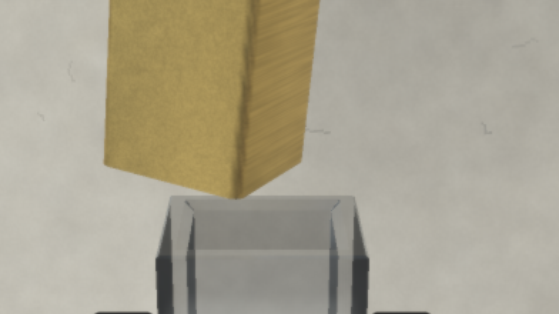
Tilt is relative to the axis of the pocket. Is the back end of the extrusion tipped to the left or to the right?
right
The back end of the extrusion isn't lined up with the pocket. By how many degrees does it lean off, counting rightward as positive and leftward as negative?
+5.3°
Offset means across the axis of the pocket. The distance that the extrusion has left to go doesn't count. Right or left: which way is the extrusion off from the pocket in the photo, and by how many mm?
Left, 7.7 mm
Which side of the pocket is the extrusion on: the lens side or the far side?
the lens side
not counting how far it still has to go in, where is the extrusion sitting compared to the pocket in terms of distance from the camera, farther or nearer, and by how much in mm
nearer, 8.1 mm
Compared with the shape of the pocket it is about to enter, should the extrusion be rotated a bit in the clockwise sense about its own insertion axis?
No
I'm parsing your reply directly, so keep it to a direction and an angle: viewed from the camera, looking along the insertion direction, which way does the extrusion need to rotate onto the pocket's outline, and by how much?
counterclockwise 25.7°
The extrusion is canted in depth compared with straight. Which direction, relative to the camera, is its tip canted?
Away from the camera
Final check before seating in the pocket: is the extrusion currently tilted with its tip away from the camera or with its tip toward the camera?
It is tilted with its tip 3.8° away from the camera.
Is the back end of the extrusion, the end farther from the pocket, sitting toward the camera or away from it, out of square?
Toward the camera
